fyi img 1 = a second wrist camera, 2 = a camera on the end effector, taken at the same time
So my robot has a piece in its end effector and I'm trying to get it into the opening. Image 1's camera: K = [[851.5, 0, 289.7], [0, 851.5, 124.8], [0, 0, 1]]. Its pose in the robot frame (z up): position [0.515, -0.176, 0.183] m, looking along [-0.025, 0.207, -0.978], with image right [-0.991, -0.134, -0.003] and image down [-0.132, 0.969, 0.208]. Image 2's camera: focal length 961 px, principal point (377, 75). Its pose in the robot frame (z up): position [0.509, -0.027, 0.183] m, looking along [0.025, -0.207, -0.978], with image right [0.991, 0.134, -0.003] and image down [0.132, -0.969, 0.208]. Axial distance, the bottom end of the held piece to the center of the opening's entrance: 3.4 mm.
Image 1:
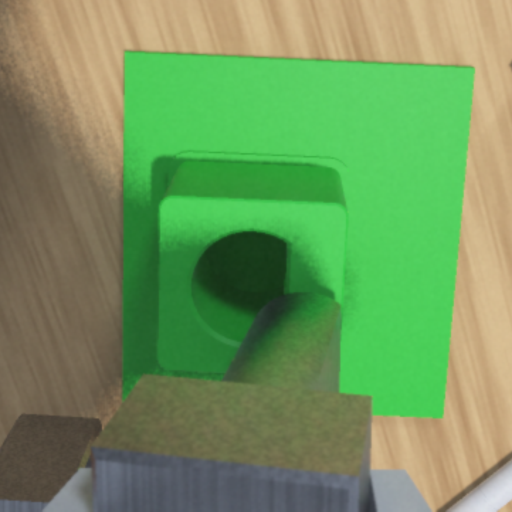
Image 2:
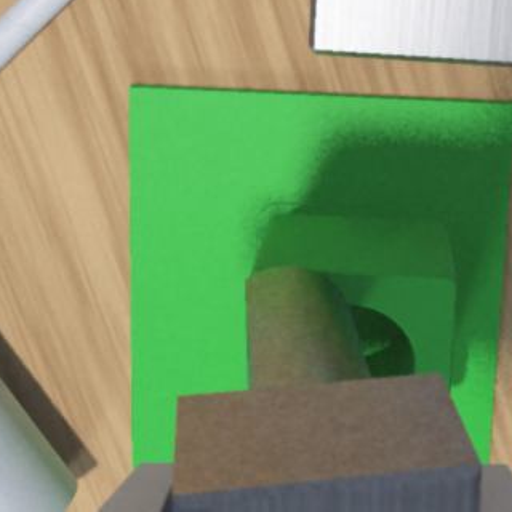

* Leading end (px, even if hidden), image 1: (307, 345)
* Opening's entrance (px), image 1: (250, 289)
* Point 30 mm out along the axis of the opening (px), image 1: (241, 365)
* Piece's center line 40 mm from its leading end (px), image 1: (263, 466)
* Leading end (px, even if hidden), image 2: (284, 324)
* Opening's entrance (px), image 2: (349, 368)
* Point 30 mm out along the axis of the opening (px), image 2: (343, 474)
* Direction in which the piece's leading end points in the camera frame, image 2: [-0.17, -0.22, 0.96]
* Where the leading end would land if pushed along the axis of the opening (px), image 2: (286, 315)
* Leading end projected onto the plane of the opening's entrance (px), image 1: (307, 337)

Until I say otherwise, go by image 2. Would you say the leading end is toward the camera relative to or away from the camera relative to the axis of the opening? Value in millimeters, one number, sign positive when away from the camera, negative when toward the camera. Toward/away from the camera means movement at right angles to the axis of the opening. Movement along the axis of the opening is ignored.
-8.3

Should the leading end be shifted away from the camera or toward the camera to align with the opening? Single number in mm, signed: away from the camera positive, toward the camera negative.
8.3

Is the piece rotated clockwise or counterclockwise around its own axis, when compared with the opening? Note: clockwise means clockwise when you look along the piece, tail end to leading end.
Counterclockwise

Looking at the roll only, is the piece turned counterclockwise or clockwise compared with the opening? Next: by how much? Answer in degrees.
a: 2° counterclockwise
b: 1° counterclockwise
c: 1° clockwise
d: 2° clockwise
a

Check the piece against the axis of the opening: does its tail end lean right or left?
Right

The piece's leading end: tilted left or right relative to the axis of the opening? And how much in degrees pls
Left, 10°

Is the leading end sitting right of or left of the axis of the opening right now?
Left

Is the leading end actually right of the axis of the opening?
No
